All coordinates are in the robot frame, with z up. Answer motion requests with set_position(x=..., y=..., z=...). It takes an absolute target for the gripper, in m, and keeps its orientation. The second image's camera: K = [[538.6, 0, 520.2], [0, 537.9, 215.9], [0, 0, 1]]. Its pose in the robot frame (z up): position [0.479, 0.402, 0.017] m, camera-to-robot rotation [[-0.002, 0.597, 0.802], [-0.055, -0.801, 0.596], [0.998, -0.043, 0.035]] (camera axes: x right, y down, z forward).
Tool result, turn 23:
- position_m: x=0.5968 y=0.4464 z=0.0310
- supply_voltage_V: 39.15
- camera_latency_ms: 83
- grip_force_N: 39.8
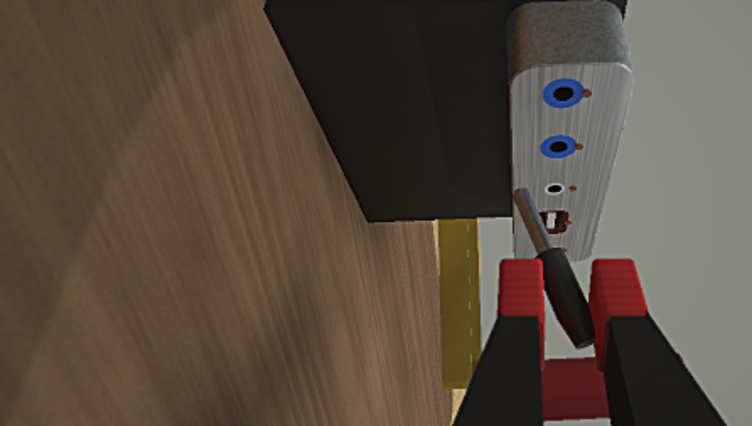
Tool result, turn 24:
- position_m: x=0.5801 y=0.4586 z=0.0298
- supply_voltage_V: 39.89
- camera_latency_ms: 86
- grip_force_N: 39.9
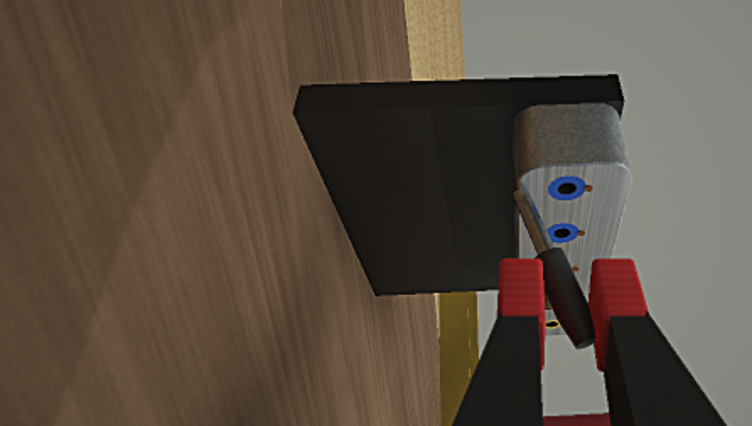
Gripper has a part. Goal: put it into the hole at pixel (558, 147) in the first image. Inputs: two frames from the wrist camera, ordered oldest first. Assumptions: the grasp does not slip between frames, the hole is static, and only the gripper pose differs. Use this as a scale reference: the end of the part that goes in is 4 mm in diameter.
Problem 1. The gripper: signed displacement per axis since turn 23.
x=-0.0167 y=0.0122 z=-0.0012
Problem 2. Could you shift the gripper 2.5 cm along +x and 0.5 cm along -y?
set_position(x=0.6051, y=0.4536, z=0.0298)
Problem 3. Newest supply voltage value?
39.89 V
